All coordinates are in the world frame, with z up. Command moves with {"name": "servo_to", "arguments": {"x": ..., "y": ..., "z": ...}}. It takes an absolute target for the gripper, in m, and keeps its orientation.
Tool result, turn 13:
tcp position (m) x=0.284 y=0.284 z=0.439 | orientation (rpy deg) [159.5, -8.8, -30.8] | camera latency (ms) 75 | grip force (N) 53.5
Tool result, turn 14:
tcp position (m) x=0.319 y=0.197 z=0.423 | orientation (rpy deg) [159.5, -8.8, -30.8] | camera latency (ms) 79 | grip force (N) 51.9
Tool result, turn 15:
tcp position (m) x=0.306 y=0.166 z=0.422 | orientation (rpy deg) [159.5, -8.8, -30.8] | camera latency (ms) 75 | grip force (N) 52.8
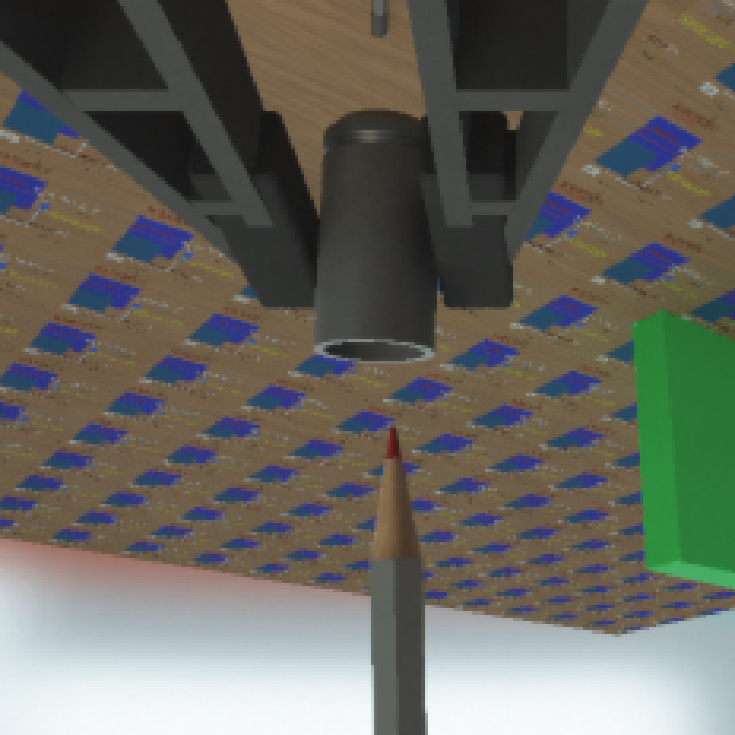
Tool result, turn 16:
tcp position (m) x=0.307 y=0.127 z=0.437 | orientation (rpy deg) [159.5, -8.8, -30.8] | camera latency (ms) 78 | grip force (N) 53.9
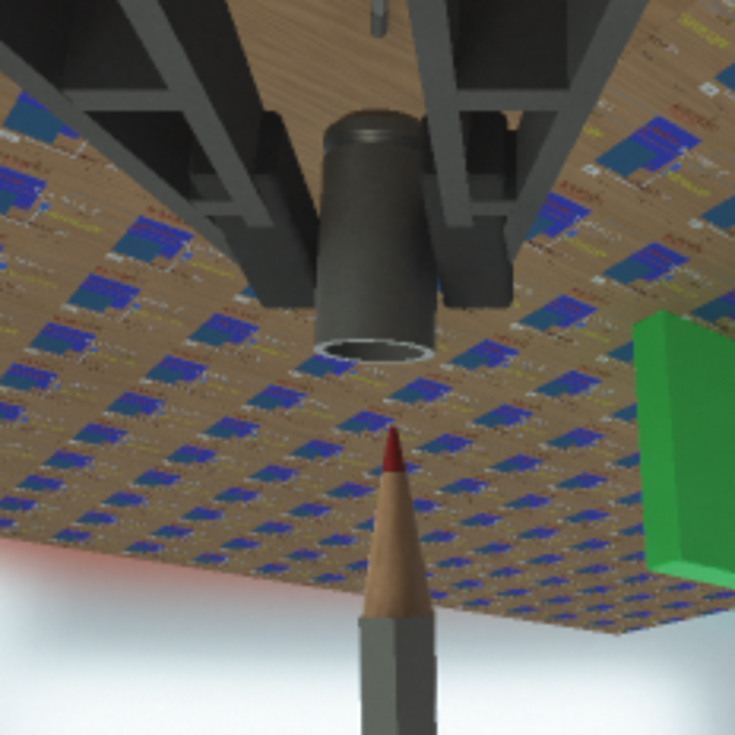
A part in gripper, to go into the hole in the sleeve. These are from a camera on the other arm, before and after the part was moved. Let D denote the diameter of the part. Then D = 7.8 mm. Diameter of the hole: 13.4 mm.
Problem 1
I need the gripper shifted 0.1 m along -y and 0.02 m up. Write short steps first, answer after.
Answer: Now at x=0.307 y=0.127 z=0.437
Move by x=0.000 y=-0.100 z=0.020
x: 0.307 + 0.000 = 0.307
y: 0.127 - 0.100 = 0.027
z: 0.437 + 0.020 = 0.457
Answer: {"name": "servo_to", "arguments": {"x": 0.307, "y": 0.027, "z": 0.457}}
